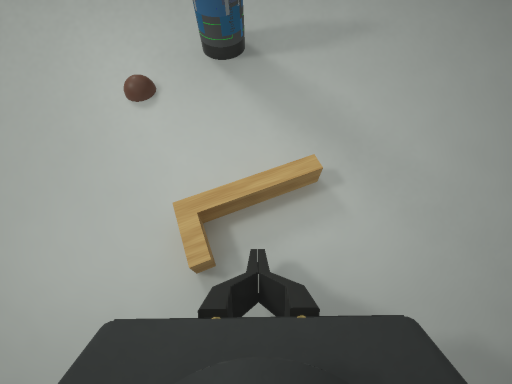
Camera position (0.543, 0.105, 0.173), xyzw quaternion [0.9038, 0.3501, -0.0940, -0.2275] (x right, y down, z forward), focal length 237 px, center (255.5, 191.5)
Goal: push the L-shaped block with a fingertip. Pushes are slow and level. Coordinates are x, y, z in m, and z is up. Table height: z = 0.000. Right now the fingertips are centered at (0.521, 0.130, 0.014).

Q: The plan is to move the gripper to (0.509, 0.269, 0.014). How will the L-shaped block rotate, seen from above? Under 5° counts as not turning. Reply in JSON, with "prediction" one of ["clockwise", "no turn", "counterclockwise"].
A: {"prediction": "no turn"}

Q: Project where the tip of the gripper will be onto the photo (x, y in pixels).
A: (354, 133)
